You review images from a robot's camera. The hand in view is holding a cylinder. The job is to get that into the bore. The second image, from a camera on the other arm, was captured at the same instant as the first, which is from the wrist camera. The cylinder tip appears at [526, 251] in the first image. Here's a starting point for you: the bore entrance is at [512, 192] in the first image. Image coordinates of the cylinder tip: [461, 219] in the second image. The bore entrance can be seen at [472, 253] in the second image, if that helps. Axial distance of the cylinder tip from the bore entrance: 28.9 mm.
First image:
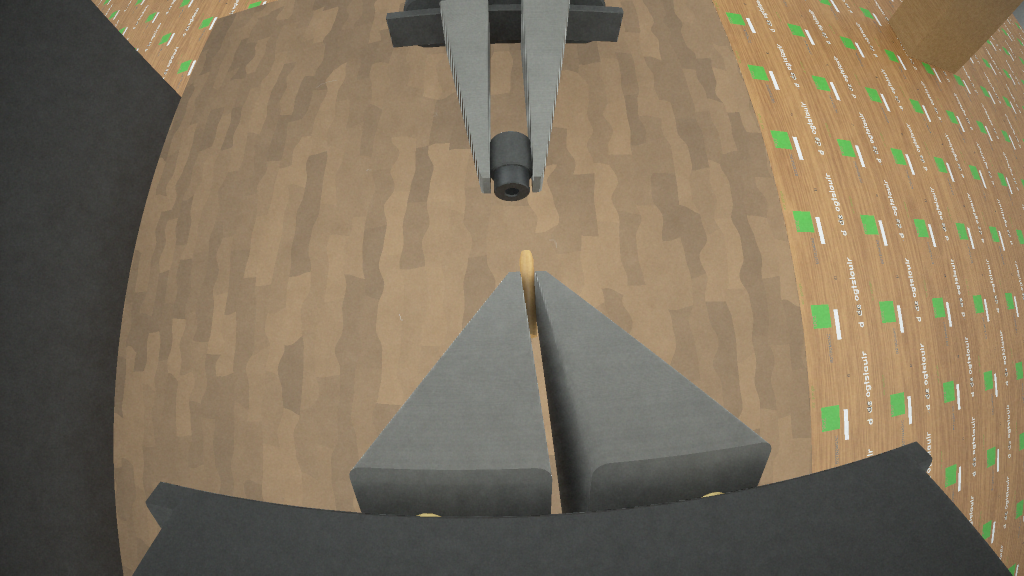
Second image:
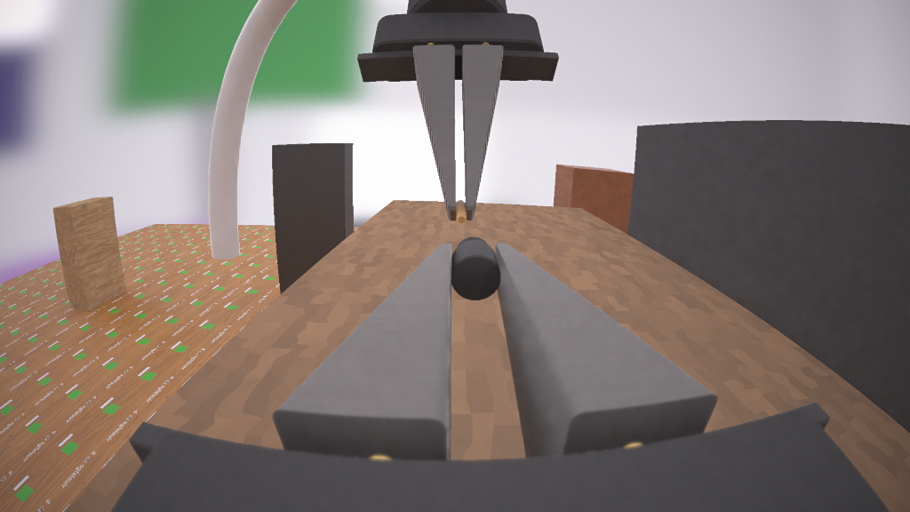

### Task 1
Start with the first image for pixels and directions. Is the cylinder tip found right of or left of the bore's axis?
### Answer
right

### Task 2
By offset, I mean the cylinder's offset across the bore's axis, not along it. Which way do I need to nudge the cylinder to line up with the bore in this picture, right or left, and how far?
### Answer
Left, 4 mm

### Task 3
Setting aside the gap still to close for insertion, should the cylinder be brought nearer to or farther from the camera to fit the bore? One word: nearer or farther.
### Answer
farther

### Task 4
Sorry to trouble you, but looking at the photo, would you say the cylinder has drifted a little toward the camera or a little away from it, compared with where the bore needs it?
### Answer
toward
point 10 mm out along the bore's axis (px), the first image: [512, 214]
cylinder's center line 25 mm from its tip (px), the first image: [529, 319]
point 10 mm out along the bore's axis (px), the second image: [471, 245]
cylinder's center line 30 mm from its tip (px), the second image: [460, 204]
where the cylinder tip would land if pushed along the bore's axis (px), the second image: [462, 239]
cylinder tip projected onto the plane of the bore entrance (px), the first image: [522, 184]

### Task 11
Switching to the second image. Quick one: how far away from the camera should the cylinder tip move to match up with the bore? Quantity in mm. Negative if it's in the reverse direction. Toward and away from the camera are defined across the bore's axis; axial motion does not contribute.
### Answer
+6
